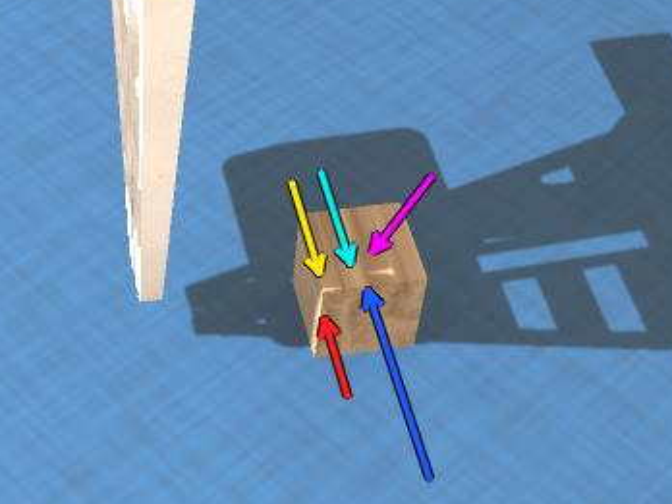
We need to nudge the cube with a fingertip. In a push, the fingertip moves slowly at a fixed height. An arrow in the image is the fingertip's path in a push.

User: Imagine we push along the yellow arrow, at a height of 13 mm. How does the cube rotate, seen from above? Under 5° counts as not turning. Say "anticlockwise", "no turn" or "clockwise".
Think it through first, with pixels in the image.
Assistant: The push goes from [292, 183] to [319, 273].
In the image, it goes mostly down.
The center of mass is at [357, 280]. Projected to the push's height, it's at [357, 275].
The push's line passes left of the center of mass.
Pushing down, left of the center of mass, turns it counterclockwise.
Answer: anticlockwise
